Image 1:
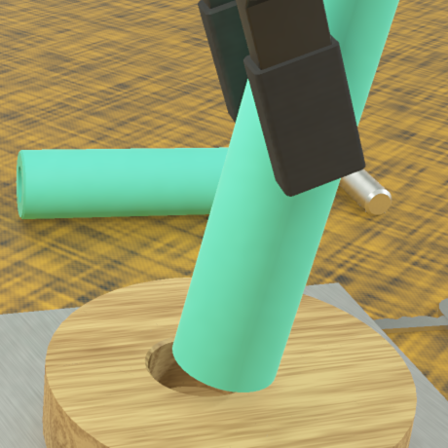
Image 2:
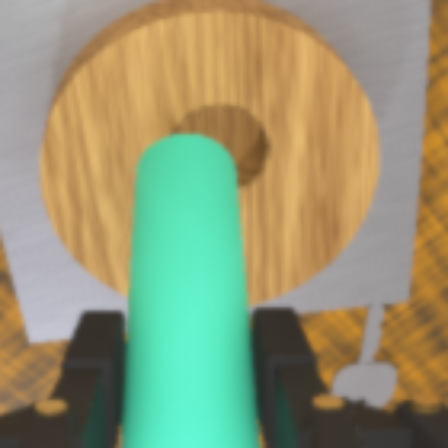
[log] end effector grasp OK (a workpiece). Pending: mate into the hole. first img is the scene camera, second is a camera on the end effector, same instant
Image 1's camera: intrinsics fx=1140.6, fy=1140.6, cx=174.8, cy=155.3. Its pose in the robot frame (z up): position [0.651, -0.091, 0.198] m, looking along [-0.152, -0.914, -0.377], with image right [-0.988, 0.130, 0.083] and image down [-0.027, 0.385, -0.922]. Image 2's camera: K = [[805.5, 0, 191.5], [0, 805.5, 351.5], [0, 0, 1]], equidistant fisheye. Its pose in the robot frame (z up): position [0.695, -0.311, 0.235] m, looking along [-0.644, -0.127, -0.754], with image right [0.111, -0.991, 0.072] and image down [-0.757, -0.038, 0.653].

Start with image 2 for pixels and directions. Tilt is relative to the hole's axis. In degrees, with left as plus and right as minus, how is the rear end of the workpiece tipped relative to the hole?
+5°

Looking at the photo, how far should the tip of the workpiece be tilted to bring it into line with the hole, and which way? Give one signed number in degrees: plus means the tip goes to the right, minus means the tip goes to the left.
-5°

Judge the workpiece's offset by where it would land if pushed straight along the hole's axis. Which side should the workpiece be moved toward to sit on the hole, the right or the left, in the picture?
right

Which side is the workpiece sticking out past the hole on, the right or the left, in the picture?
left

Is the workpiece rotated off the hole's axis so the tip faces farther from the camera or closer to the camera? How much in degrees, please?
8° closer

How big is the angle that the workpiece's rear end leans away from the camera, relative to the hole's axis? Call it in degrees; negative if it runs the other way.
+8

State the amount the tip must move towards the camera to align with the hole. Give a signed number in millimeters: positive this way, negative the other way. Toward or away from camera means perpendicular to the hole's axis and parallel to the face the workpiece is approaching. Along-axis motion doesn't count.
+1

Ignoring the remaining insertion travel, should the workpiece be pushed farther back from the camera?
No.
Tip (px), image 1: (224, 359)
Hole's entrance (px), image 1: (200, 364)
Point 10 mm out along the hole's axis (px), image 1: (204, 331)
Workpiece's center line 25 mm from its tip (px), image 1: (249, 275)
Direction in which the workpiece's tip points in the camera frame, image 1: [-0.23, 0.89, 0.39]
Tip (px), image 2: (185, 175)
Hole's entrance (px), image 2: (219, 152)
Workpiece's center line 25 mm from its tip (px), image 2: (186, 235)
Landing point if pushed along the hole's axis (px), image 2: (184, 162)
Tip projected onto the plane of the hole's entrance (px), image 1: (221, 384)
